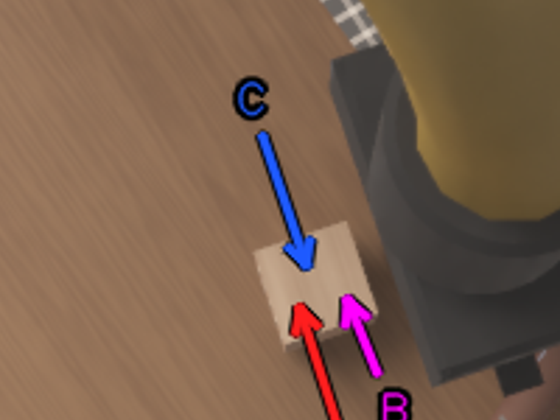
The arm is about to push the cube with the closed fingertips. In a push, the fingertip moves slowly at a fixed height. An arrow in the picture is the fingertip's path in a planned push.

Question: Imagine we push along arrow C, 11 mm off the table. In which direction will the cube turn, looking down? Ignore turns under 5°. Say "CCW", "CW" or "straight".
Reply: straight
